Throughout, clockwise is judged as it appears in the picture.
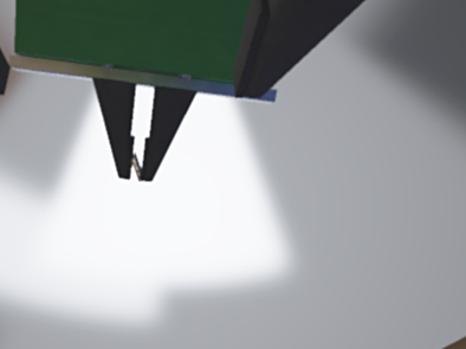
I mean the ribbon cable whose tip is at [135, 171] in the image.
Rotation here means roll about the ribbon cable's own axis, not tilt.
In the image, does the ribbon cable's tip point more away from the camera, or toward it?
toward

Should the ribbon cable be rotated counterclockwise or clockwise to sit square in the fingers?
clockwise

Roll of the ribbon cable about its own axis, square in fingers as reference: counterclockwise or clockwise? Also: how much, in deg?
25 degrees counterclockwise
